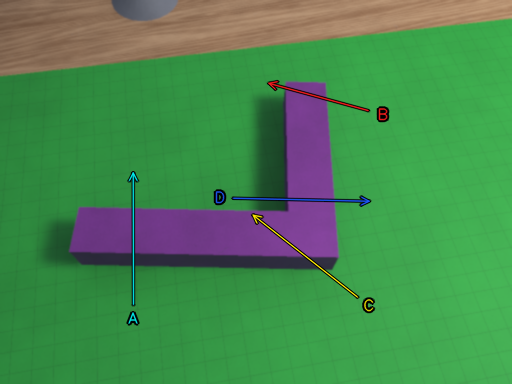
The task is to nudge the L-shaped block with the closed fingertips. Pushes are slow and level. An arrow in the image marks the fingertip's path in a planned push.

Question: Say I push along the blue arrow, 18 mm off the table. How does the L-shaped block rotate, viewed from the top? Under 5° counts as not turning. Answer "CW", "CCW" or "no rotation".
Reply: no rotation
